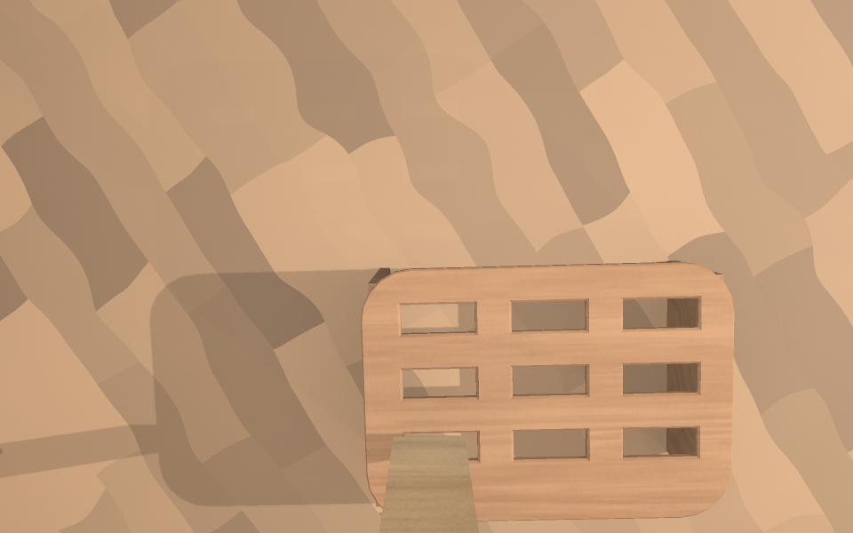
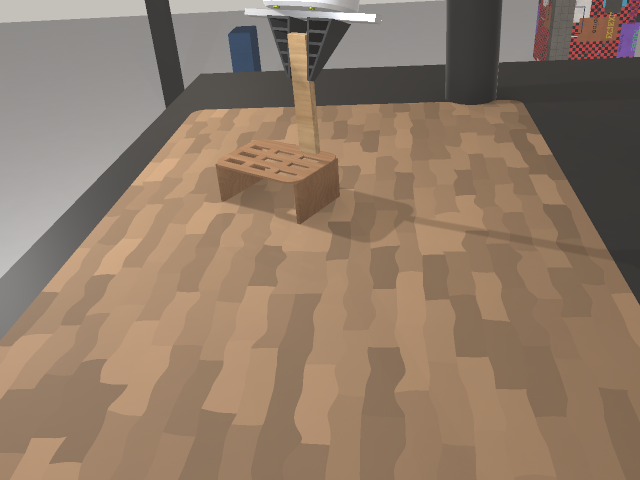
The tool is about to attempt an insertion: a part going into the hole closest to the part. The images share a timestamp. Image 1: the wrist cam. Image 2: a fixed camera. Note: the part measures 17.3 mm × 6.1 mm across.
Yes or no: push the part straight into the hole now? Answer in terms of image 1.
No. Move the part 3 mm to the right and 3 mm away from the viewer. Then slide it straight in.
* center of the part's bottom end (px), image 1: [429, 447]
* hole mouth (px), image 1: [441, 447]
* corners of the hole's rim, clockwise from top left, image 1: [404, 434], [477, 432], [478, 461], [404, 462]
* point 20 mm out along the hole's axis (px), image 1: [440, 478]
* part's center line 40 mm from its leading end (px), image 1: [429, 521]
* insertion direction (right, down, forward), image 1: [0.02, -0.10, 0.99]
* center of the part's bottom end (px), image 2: [310, 152]
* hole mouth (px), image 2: [310, 158]
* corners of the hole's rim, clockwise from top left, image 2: [298, 158], [304, 155], [321, 159], [316, 162]
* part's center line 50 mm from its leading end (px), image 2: [304, 93]
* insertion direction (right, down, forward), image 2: [0.07, 0.86, 0.50]
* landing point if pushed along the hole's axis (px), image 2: [310, 160]
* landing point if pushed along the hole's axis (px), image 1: [429, 436]

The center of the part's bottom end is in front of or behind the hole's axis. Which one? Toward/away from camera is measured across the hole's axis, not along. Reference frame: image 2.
in front

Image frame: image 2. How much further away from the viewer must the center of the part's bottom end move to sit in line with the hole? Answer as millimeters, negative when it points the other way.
4
